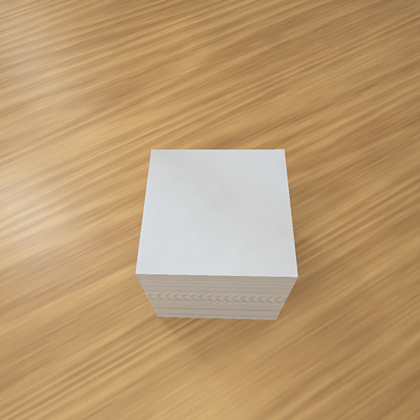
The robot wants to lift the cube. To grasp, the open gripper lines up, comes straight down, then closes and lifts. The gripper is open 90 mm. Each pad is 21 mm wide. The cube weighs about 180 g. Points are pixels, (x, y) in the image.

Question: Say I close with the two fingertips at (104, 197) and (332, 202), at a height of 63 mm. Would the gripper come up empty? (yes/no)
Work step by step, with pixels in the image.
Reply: Way in: clear.
Between the pads: nothing. They close 4 mm short of it.
Answer: yes
